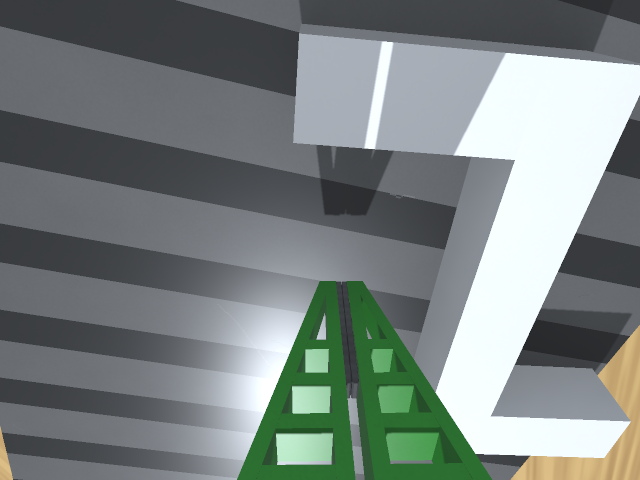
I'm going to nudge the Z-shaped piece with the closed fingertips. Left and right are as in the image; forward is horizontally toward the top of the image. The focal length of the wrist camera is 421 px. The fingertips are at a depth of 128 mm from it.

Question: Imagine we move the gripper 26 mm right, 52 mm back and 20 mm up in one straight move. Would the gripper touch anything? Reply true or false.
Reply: false

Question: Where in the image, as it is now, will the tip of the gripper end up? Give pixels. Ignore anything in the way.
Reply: [419, 451]

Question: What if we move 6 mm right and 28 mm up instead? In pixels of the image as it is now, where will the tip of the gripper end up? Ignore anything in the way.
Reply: [373, 356]

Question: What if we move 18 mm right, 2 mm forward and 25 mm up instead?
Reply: [416, 341]
